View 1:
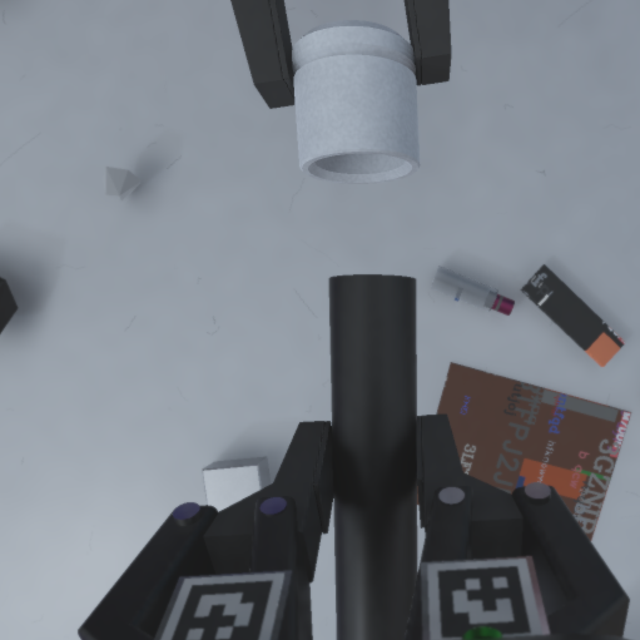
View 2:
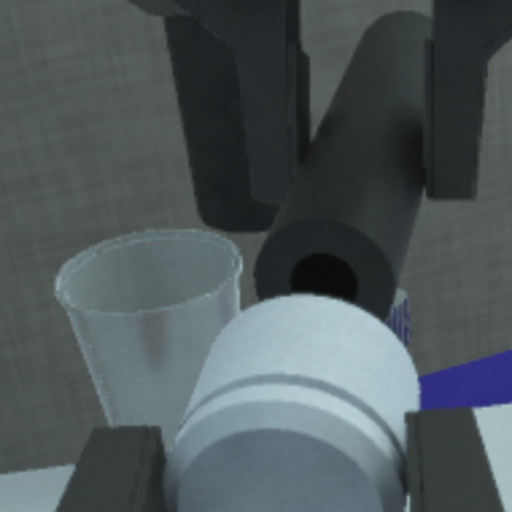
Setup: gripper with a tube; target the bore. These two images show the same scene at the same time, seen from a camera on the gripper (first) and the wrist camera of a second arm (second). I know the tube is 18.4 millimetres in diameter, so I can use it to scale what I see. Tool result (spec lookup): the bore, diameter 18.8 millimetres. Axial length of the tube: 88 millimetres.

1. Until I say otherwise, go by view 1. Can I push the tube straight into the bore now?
No. Tilt the tube's rear end 3° right, pivoting on its leading end. Shift the tube 1 mm left and 2 mm farther from the camera. Then push it straight in.
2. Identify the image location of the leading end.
(372, 279)
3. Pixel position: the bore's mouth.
(360, 169)
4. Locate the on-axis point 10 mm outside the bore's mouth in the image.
(363, 218)
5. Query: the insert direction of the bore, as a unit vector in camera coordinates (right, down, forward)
[-0.04, -0.99, -0.13]
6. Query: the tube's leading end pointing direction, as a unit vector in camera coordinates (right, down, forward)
[0.00, -0.99, -0.13]
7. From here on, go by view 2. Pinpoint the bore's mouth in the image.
(312, 390)
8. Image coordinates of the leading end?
(324, 284)
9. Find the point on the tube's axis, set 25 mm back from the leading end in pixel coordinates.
(353, 204)
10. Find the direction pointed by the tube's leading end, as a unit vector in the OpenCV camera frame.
[-0.12, 0.59, -0.80]
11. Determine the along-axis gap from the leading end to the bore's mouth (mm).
23
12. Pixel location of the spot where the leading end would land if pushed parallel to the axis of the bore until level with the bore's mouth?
(298, 376)
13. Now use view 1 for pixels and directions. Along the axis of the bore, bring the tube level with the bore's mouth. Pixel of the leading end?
(366, 166)
